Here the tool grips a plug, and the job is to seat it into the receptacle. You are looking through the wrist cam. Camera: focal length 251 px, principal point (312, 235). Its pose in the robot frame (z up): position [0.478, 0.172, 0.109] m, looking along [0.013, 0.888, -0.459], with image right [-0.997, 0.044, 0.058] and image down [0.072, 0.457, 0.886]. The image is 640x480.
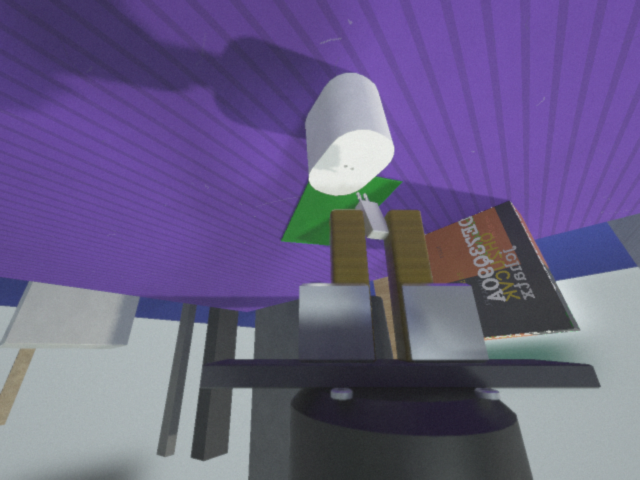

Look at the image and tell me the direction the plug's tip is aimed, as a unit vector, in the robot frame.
[0.13, 0.17, -0.98]
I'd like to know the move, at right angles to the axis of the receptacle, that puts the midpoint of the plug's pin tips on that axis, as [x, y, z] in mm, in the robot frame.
[4.6, -5.4, 0.0]
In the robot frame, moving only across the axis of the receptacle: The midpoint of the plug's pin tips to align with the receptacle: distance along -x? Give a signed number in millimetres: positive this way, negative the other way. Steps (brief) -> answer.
Move right ≈ -3.3 mm, along [-0.98, -0.21, 0.00]
Move to the far side ≈ -6.3 mm, along [-0.21, 0.98, 0.00]
x: -3.3 × -0.98 + -6.3 × -0.21 = 4.6 mm
Final answer: -4.6
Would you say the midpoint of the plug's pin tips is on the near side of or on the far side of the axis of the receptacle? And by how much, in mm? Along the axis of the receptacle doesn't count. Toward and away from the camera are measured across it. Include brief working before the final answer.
Tip at (361, 194), receptacle at (348, 167)
Gap along the axis ≈ 10.2 mm
Pushed straight in, it lands at (357, 175)
Its miss has a component of 9.5 px to the far side
Scale that way ≈ 1.51 px/mm
Offset = 9.5 / 1.51 = 6.3 mm
Final answer: far side, 6.3 mm
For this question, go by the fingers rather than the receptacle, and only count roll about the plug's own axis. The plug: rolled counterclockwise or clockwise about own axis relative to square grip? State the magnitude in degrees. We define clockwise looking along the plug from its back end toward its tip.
Hard to tell from this view: probably between 32° clockwise and 2° clockwise. A closer look or another angle would help.
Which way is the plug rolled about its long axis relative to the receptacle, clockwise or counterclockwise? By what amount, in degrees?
Hard to tell from this view: probably between 7° clockwise and 24° counterclockwise. A closer look or another angle would help.
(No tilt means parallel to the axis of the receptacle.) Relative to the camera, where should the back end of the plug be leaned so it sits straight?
Away from the camera
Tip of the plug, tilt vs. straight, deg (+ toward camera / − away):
-8°
